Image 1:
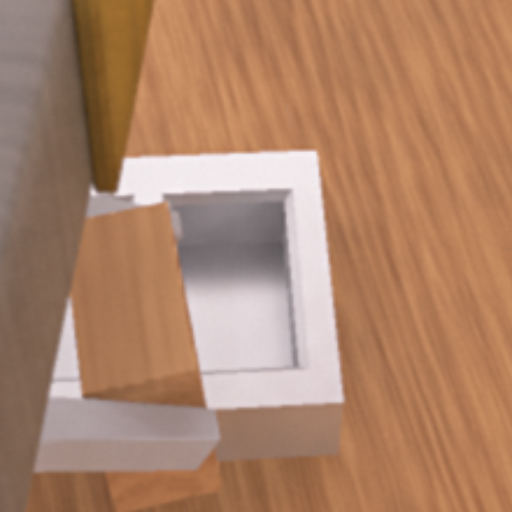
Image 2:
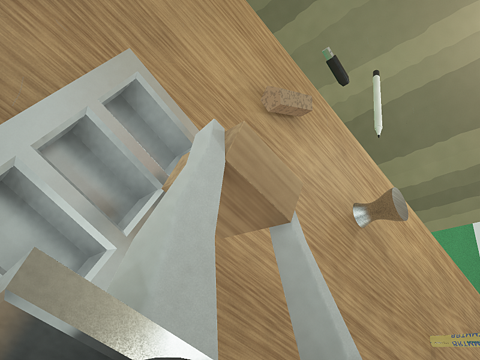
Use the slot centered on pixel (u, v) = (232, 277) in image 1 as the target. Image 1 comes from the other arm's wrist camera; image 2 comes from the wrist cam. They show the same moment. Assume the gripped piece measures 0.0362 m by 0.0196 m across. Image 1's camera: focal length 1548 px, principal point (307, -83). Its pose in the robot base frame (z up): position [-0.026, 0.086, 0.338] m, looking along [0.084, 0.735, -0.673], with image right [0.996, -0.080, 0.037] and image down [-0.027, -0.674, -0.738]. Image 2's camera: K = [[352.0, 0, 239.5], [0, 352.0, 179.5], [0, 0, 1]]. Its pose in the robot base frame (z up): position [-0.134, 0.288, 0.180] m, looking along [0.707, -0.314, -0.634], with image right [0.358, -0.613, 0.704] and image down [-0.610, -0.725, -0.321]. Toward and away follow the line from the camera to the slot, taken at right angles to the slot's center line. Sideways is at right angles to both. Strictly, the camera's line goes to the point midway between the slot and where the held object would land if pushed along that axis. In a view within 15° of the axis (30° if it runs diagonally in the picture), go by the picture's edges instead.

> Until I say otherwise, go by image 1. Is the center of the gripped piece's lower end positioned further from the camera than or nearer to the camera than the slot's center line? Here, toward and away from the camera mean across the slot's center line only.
Nearer
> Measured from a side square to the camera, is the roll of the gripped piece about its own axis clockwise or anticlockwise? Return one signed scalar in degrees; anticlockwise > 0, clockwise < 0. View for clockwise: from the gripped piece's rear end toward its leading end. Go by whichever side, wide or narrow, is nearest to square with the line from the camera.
-4
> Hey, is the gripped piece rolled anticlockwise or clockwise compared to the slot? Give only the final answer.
Anticlockwise
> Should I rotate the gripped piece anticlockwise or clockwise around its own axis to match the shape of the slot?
Clockwise
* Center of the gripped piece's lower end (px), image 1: (156, 415)
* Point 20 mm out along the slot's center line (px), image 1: (232, 220)
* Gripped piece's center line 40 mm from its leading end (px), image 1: (127, 297)
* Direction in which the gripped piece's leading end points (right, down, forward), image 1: [0.06, 0.74, 0.67]
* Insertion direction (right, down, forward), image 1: [-0.04, 0.74, 0.67]
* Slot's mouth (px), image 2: (154, 124)
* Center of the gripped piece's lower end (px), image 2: (201, 197)
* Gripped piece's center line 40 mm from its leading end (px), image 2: (265, 173)
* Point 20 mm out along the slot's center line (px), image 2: (180, 104)
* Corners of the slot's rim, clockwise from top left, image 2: (103, 100), (138, 76), (196, 144), (171, 174)
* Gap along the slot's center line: 8 mm
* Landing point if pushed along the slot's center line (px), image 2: (190, 202)
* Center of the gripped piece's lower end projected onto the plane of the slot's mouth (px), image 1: (157, 437)
